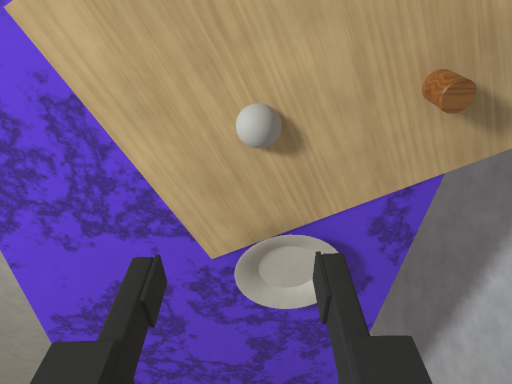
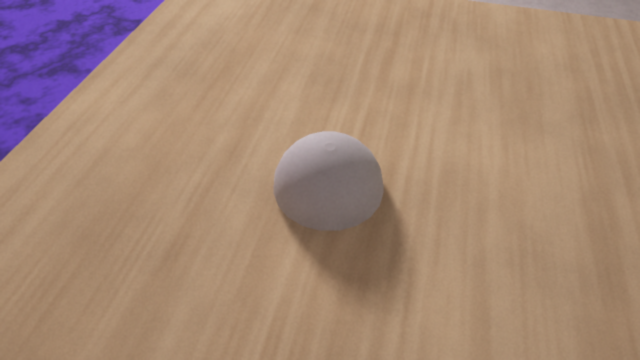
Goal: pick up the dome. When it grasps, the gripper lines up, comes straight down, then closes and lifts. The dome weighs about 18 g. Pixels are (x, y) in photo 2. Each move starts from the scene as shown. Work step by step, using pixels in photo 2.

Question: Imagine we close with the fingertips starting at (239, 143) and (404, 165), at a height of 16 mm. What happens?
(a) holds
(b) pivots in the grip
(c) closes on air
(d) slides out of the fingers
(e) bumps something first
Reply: Way in: clear.
The fingers overlap it by 8 mm from their tips.
They meet a corner or a slope.
That's too steep for friction to hold.
Answer: d

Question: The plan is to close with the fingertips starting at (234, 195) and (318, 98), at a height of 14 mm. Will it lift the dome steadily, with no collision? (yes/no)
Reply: Way in: clear.
The fingers overlap it by 5 mm from their tips.
They meet a corner or a slope.
That's too steep for friction to hold.
Answer: no
